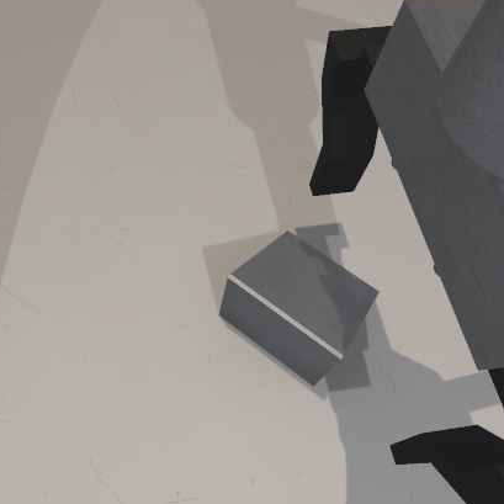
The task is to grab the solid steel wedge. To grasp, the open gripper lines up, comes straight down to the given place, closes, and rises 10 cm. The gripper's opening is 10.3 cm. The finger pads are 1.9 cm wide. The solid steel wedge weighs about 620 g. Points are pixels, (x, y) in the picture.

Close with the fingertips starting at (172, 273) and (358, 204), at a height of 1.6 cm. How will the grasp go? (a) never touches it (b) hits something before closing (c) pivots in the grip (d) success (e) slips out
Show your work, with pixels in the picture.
Way in: clear.
The fingers overlap it by 0.9 cm from their tips.
They meet a corner or a slope.
That's too steep for friction to hold.
Answer: e
